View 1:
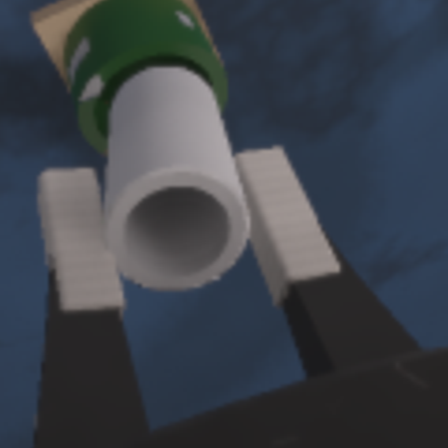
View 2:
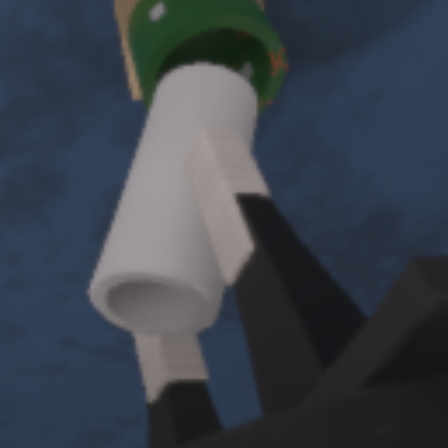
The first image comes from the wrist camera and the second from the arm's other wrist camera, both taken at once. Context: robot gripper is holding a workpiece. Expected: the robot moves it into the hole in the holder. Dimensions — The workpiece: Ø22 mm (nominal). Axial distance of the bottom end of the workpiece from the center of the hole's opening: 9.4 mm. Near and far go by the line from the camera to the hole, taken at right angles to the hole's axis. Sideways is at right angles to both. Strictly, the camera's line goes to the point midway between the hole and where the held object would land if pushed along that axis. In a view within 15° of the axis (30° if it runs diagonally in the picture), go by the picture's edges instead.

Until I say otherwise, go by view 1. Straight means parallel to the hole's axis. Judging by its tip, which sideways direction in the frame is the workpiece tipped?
Right
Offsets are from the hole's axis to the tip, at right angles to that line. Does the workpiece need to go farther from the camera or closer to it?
Farther from the camera, by 4 mm.
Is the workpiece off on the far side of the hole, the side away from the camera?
No
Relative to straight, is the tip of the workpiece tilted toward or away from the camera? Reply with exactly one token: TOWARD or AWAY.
AWAY
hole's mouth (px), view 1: (154, 104)
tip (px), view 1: (163, 116)
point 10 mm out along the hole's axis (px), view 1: (165, 132)
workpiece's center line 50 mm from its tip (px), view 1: (175, 226)
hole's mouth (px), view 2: (214, 78)
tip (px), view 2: (206, 102)
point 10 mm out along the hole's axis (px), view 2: (225, 104)
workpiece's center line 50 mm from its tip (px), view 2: (155, 297)
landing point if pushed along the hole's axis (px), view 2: (197, 78)
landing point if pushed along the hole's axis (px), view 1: (153, 90)
